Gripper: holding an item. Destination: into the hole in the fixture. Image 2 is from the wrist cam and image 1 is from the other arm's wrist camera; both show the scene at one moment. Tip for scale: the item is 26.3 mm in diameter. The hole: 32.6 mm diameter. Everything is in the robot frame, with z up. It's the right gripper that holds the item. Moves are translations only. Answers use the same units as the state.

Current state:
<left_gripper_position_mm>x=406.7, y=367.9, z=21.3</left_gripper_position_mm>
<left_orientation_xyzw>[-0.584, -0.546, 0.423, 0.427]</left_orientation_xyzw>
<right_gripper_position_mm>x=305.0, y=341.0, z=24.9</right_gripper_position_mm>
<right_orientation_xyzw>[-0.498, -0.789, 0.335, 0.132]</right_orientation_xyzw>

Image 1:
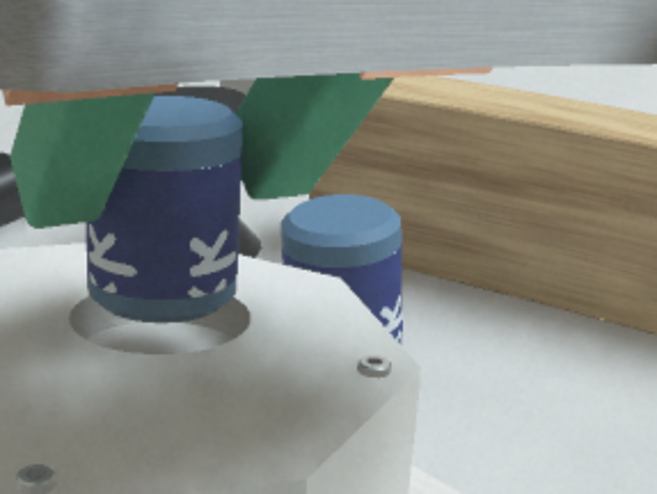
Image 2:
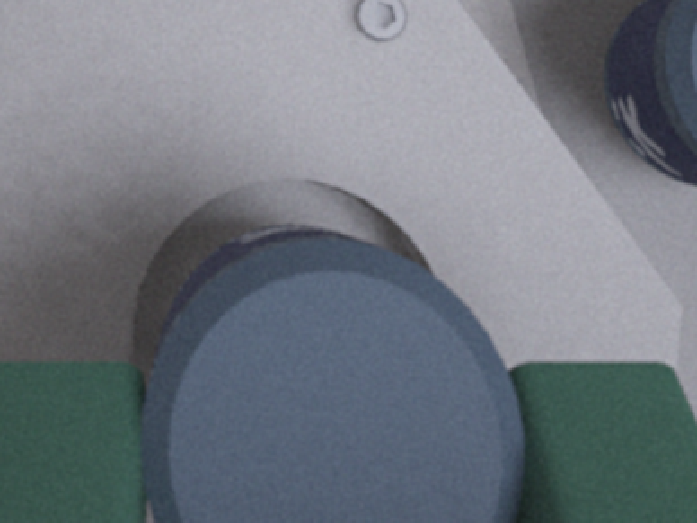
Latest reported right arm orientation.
[-0.498, -0.789, 0.335, 0.132]
